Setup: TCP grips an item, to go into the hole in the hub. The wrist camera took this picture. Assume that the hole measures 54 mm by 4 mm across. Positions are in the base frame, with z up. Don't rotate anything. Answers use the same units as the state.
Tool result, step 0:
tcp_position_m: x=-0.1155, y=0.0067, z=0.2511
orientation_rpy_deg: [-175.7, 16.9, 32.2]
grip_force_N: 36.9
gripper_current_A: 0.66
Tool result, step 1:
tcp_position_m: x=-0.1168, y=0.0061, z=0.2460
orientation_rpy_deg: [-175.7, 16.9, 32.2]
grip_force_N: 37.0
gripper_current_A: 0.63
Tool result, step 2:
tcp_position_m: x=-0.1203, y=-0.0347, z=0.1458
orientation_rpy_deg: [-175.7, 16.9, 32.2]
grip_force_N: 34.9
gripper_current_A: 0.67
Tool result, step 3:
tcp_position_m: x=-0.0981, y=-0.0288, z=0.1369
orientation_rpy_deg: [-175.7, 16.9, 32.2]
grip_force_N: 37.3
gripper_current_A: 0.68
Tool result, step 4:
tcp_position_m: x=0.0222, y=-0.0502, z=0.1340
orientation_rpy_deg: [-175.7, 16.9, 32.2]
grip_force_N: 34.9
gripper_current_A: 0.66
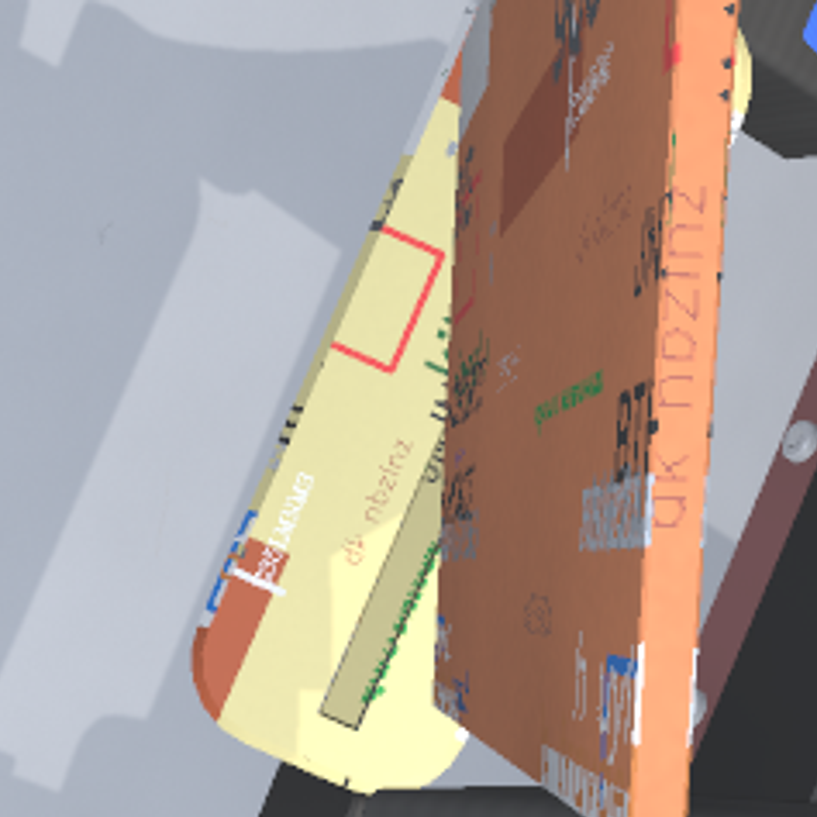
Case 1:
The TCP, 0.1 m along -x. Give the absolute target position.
x=-0.0778, y=-0.0502, z=0.1340
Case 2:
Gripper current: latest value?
0.66 A
